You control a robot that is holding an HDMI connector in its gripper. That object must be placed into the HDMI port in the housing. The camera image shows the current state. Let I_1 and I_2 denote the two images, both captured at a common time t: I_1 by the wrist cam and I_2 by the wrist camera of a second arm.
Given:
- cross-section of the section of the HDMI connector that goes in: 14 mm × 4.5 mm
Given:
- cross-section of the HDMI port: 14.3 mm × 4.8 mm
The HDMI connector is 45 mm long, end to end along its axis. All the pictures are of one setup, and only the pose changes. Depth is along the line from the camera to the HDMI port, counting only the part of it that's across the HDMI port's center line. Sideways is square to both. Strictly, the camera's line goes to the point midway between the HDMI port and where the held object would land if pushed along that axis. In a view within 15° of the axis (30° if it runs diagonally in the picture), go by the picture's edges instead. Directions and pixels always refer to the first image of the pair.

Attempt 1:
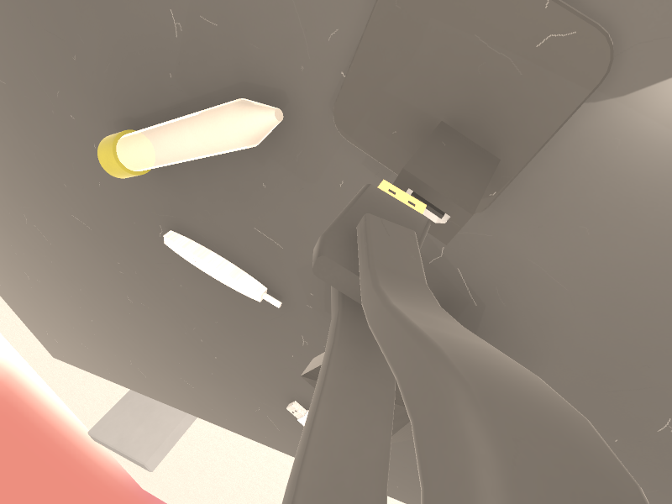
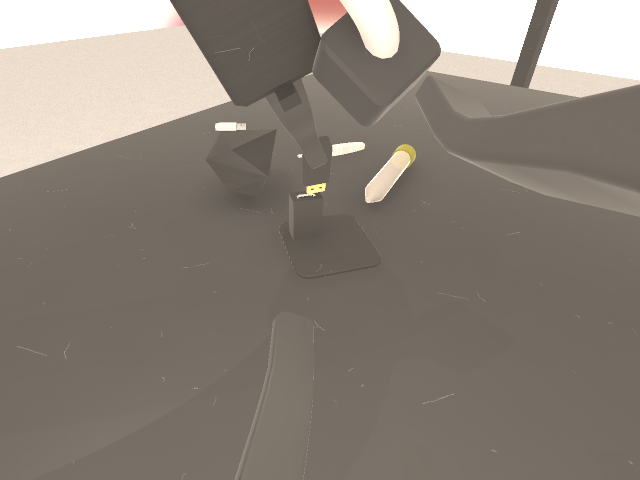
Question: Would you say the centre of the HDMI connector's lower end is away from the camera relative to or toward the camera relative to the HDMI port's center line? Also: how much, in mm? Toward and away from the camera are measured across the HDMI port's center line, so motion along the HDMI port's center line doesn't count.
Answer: toward, 0.6 mm

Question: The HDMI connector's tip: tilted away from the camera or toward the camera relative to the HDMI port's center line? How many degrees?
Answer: away, 11 deg

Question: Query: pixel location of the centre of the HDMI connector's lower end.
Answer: (401, 198)

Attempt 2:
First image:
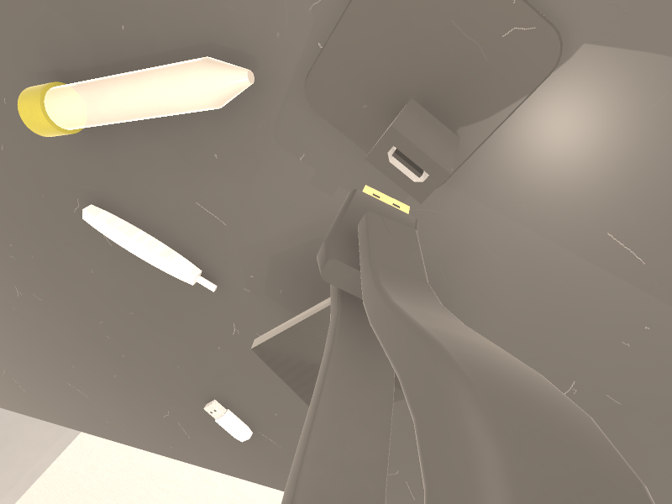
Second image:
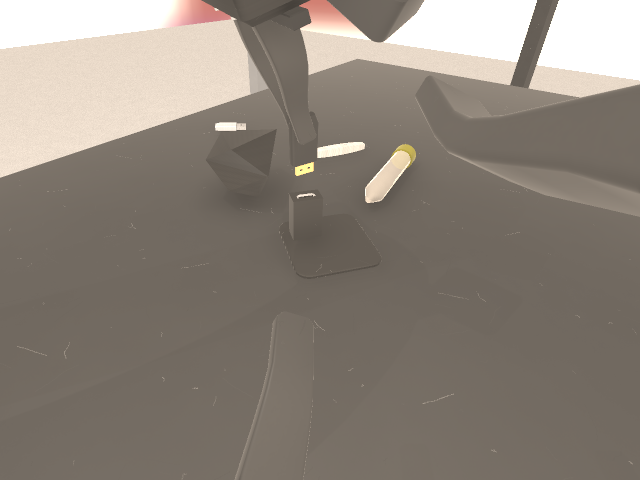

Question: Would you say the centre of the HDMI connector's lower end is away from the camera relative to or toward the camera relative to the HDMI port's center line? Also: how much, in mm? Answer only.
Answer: away, 5.6 mm

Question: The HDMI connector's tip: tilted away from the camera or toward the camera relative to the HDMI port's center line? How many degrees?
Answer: away, 6 deg

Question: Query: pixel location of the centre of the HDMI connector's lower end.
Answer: (384, 201)

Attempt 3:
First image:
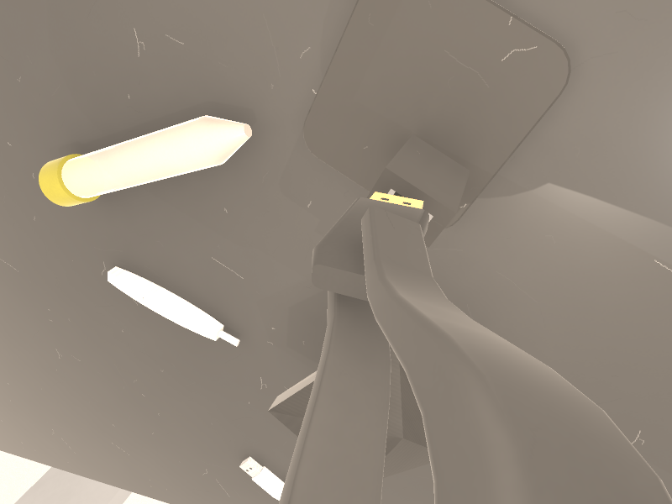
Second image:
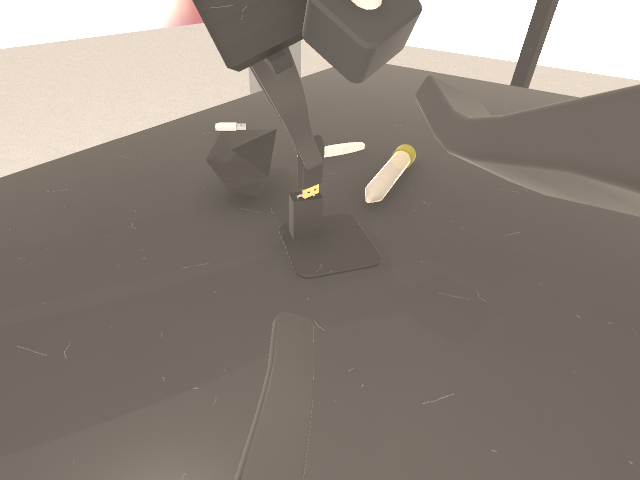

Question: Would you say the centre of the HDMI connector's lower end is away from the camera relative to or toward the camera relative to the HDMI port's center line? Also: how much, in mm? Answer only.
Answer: toward, 0.2 mm

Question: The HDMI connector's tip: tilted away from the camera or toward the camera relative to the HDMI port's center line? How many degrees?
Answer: away, 2 deg

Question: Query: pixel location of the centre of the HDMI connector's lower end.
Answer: (398, 203)

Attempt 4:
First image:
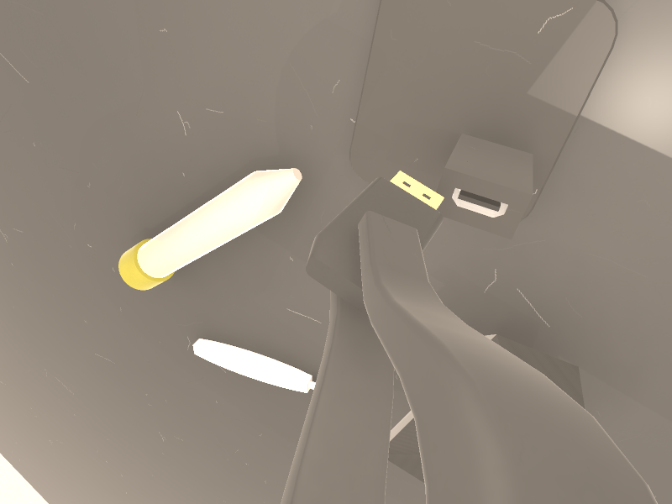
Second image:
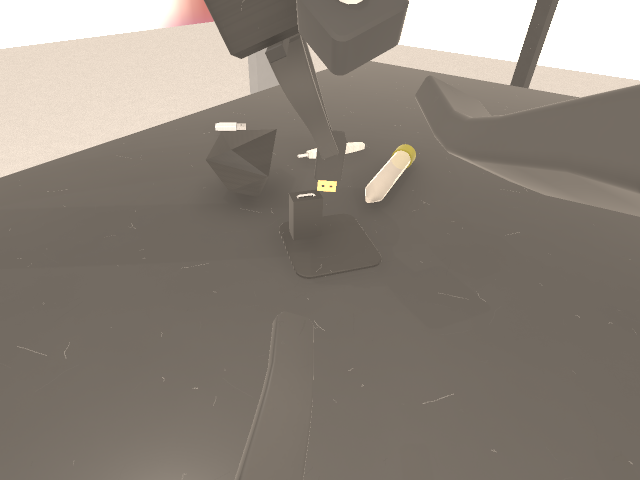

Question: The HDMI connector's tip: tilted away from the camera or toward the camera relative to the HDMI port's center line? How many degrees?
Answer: toward, 8 deg

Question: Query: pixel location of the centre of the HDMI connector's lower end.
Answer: (418, 189)

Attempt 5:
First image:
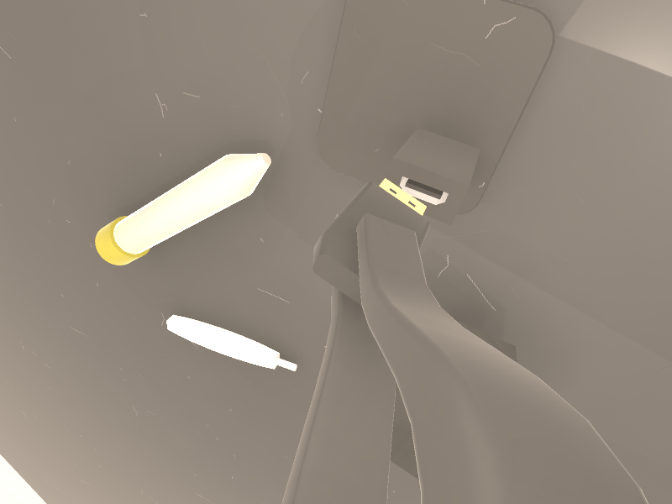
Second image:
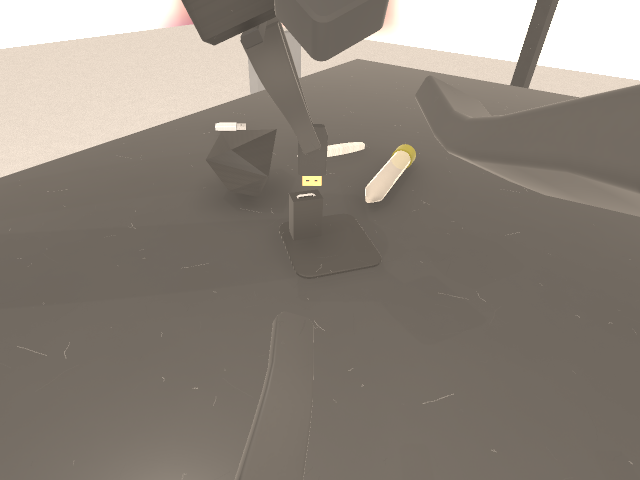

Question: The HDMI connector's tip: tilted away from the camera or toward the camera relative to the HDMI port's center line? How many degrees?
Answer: 0 deg

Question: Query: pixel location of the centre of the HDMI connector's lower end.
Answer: (401, 197)
